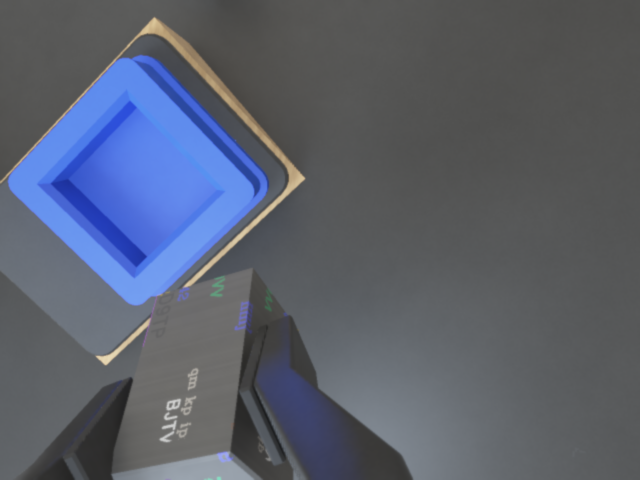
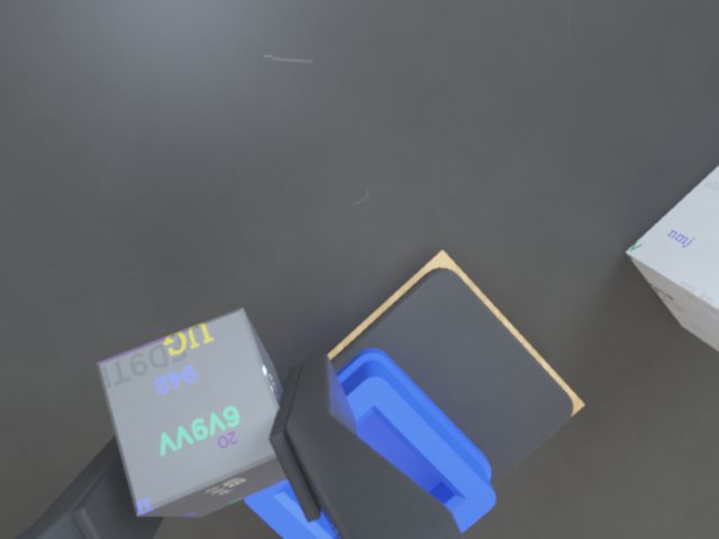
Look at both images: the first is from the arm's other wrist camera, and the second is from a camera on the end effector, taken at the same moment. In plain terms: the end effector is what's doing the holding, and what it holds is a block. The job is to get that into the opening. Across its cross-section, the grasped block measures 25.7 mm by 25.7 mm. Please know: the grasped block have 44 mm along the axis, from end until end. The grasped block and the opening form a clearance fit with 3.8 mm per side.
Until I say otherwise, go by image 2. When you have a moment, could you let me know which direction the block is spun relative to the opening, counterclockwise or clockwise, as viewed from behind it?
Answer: Clockwise
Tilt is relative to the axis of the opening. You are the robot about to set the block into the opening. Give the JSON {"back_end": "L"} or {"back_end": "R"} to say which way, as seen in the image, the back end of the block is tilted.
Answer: {"back_end": "L"}
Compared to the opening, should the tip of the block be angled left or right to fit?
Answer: Left.
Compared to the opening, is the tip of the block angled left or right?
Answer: Right.
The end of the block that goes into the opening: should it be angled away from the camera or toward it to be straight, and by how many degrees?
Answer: Toward the camera, 31°
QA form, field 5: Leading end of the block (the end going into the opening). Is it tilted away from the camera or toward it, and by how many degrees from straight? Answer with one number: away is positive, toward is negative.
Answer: 31°
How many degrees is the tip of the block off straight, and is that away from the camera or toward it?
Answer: 31°, away from the camera
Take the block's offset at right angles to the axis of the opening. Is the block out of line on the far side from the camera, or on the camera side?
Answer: On the camera side, 24 mm.
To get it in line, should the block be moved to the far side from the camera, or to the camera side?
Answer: To the far side from the camera, 24 mm.
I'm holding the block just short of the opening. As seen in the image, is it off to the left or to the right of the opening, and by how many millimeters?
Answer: To the left, 34 mm
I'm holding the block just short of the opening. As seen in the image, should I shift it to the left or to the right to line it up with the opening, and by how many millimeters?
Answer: To the right, 34 mm
